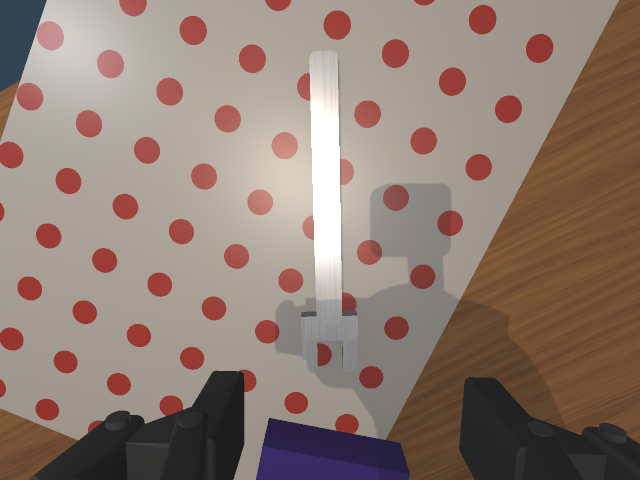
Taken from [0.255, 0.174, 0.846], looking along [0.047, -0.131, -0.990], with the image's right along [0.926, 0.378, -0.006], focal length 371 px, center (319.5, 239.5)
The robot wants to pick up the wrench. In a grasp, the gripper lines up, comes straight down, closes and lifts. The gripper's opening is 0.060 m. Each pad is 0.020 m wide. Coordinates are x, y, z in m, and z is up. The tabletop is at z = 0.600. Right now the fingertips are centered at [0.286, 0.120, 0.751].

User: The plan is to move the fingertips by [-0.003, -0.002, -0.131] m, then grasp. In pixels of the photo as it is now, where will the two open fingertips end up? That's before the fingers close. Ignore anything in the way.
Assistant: [281, 286] and [377, 288]

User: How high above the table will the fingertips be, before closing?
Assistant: 0.020 m

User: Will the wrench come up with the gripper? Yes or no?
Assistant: No

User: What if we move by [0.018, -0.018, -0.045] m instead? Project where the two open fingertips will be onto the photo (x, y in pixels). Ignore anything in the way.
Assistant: [293, 398] and [441, 401]

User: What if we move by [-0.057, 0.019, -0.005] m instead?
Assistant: [79, 266] and [297, 272]
